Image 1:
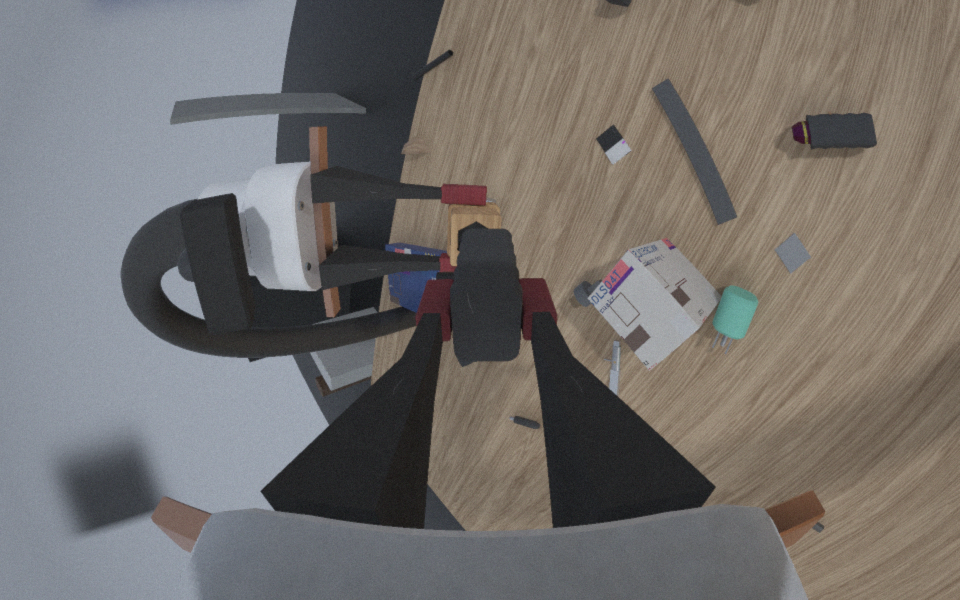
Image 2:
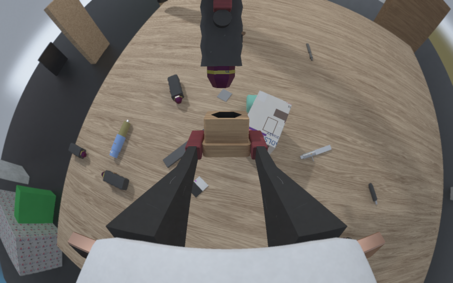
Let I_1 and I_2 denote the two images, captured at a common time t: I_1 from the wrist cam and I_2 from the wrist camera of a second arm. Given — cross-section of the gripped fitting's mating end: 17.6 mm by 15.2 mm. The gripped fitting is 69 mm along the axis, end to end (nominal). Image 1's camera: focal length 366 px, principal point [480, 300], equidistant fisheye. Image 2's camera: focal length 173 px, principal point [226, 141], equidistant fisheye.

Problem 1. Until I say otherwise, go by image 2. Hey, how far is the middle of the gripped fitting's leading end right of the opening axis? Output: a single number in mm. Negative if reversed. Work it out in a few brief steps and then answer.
Leading end at [221, 86], opening at [226, 114]
Gap along the axis ≈ 17.5 mm
Pushed straight in, it lands at [221, 113]
Its miss has a component of 5.1 px left
Scale that way ≈ 1.54 px/mm
Offset = 5.1 / 1.54 = 3.3 mm
So: -3.3
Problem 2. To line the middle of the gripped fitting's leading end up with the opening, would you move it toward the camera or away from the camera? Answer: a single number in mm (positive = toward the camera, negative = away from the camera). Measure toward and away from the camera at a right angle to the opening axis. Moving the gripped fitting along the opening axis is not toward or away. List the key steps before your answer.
Image 2: leading end at [221, 86], opening at [226, 114]
Image 1: leading end at [487, 246], opening at [475, 241]
Let g be the gap along the axis, d the offset away from image 2's camera, and s the offset to the right in image 2
s ≈ -3.3 mm
In image 2 it looks 17.9 mm out along the axis: 0.98 g + 0.22 d = 17.9
In image 1 it looks 4.5 mm across the axis (right is positive): 0.97 d - 0.26 s = 4.5
Solving: g = 17.4 mm, d = 3.8 mm
So: 3.8
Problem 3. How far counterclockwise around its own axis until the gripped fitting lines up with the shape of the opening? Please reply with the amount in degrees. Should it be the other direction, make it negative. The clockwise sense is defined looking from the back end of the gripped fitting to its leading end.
-4
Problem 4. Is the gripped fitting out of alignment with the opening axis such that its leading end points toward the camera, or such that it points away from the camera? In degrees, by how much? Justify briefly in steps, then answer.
If it were straight, the gripped fitting would be seen about 87° from end-on
It's seen about 80° from end-on
Its back end leans 87 - 80 = 7° toward the camera, so its leading end points away from the camera
So: Away, 7°
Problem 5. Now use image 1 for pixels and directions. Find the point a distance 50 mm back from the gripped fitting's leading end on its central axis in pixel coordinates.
[486, 297]
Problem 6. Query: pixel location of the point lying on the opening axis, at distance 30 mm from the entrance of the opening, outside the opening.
[480, 263]
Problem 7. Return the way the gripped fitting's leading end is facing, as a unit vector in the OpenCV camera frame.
[0.02, -0.46, 0.89]
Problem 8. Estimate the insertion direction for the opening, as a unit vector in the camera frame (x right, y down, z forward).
[-0.09, -0.46, 0.88]
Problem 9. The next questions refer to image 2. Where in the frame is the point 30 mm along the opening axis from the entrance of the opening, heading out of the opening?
[226, 67]
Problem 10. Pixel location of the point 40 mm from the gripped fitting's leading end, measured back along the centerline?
[221, 25]
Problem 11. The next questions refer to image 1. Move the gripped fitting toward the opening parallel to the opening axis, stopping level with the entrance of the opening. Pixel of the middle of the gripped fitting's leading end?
[483, 234]
